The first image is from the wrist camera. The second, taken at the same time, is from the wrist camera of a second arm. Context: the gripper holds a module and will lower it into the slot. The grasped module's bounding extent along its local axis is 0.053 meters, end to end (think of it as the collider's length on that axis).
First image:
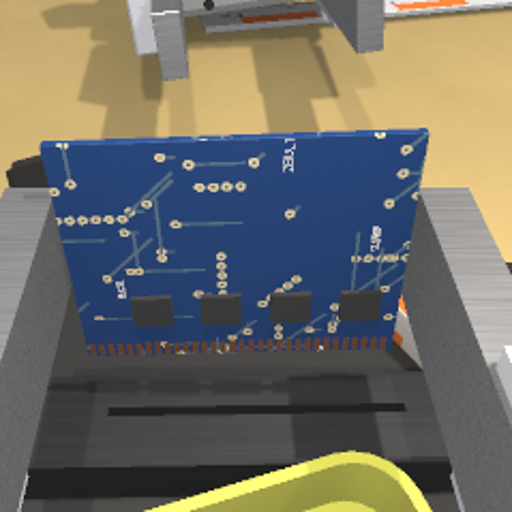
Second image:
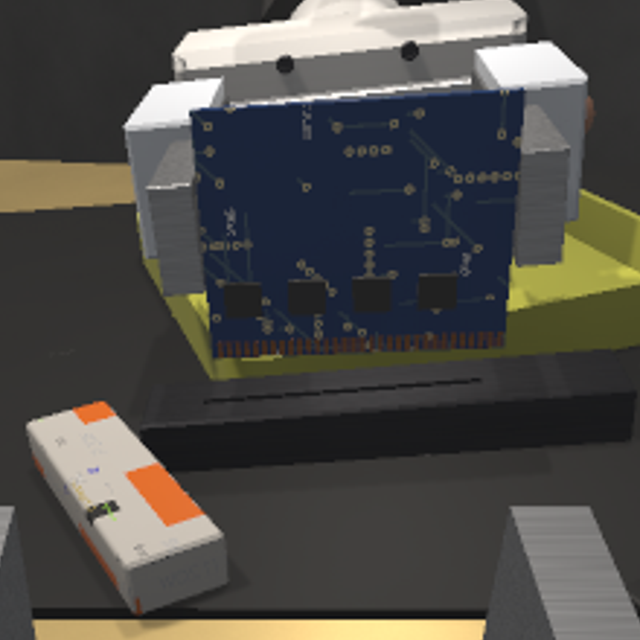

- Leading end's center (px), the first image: [239, 350]
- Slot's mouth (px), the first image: [257, 409]
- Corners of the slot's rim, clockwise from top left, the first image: [110, 407], [401, 403], [404, 411], [109, 416]
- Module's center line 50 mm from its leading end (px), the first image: [233, 153]
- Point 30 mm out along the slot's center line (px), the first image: [262, 316]
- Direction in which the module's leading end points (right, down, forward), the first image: [0.04, 0.78, 0.62]
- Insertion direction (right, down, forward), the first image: [0.00, 0.76, 0.64]
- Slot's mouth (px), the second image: [340, 391]
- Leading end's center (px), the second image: [356, 352]
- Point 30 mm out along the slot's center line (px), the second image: [333, 266]
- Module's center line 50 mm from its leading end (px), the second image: [354, 116]
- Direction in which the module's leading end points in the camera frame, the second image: [0.08, 0.80, 0.60]
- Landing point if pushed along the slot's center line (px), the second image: [358, 402]
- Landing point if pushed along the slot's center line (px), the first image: [238, 385]

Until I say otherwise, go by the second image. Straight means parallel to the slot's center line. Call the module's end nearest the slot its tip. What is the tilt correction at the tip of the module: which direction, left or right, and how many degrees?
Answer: Right, 2°

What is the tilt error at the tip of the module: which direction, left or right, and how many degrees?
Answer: Left, 2°

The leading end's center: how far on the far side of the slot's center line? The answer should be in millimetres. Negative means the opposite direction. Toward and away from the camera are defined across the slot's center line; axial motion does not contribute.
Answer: -6.7

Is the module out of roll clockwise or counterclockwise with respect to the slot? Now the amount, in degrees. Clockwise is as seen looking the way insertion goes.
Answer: Clockwise, 1°

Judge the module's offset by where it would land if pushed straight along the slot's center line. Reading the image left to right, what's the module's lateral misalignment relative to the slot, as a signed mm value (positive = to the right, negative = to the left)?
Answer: +4.0 mm

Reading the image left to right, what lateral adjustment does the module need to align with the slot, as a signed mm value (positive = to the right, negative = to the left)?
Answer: -4.0 mm
